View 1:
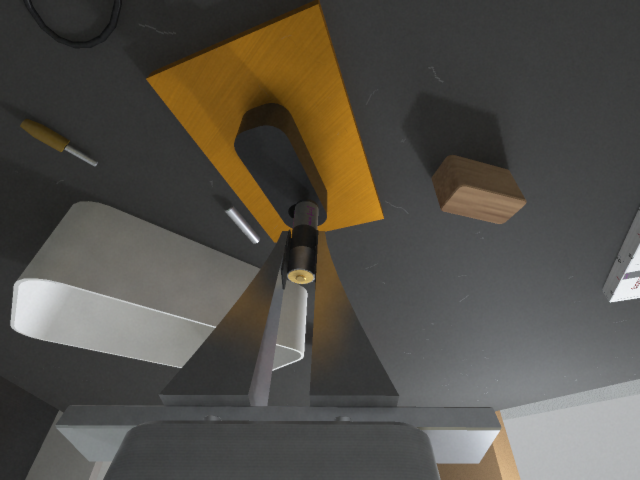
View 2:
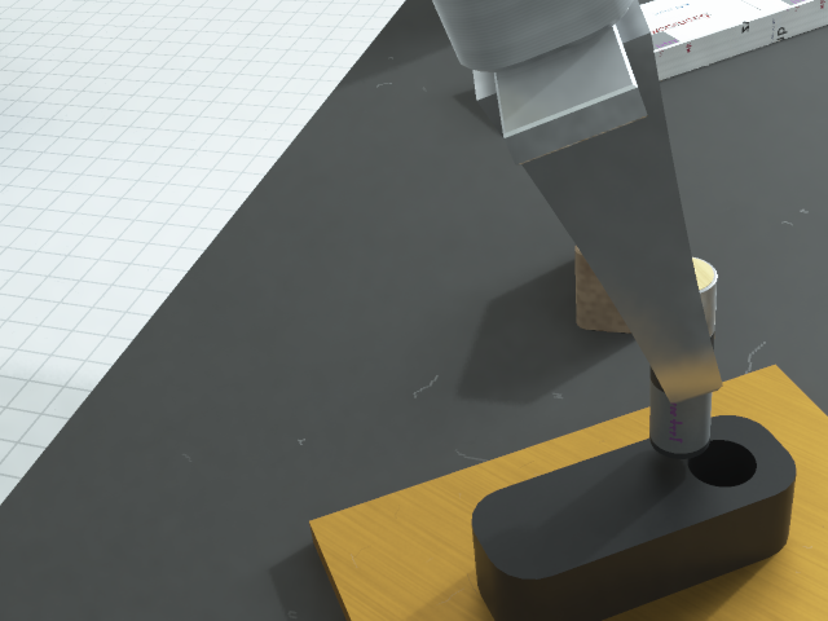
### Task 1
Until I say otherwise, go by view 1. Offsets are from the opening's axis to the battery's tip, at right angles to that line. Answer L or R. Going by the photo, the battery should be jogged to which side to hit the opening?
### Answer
L
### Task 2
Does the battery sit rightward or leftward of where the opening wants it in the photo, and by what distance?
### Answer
Rightward, 4 mm
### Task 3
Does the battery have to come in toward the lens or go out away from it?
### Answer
out
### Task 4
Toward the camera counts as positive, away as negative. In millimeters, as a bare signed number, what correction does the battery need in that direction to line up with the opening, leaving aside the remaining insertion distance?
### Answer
-10
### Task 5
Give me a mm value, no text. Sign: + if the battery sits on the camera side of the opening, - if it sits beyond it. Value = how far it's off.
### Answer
10
